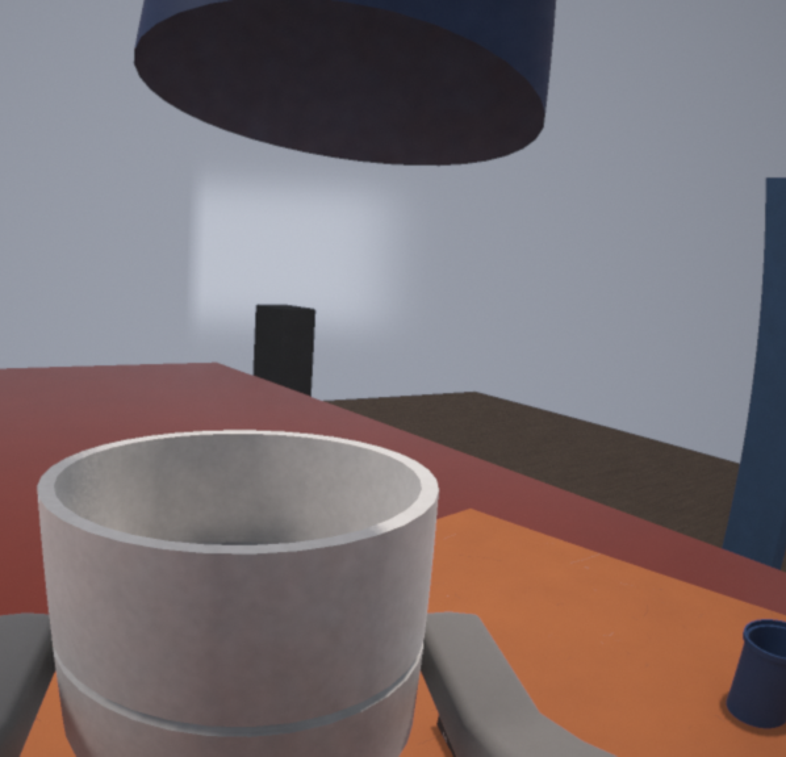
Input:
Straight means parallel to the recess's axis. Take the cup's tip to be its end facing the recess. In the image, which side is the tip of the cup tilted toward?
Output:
Left

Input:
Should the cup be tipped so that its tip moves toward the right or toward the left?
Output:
Its tip should move toward the right.

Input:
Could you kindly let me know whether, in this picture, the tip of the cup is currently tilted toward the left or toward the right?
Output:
The tip is tilted toward the left.

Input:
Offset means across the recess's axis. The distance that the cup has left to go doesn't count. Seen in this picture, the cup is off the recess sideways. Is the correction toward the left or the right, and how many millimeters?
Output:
Toward the left, 7 mm

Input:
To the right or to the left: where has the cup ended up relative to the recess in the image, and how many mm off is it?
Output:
To the right, 7 mm

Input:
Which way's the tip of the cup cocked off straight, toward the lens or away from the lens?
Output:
Toward

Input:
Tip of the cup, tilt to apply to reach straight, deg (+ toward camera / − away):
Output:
-7°

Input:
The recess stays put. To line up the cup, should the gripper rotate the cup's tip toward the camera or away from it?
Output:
Rotate the tip 7° away from the camera.

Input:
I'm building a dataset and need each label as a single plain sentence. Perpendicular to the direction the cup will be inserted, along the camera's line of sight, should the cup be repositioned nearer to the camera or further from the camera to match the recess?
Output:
It should be repositioned further from the camera.

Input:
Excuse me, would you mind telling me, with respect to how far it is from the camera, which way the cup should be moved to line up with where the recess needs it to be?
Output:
Farther from the camera

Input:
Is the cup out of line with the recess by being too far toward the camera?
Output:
Yes
